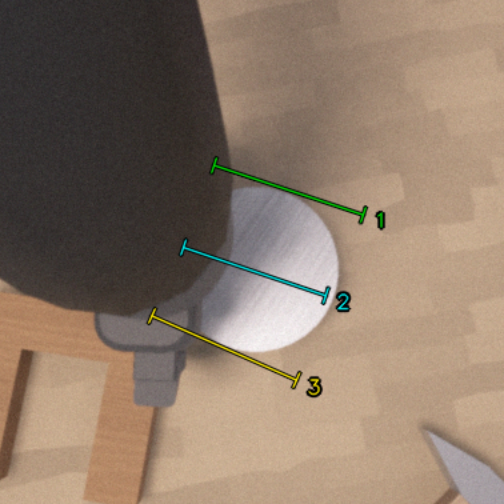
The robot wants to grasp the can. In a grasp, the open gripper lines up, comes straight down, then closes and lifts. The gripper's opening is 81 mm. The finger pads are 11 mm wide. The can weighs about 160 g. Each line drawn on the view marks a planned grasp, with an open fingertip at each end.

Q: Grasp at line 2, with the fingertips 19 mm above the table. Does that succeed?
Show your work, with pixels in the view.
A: Open fingertips: [183, 247] and [325, 295]
Way in: a finger hits the can at [330, 304].
Answer: No.
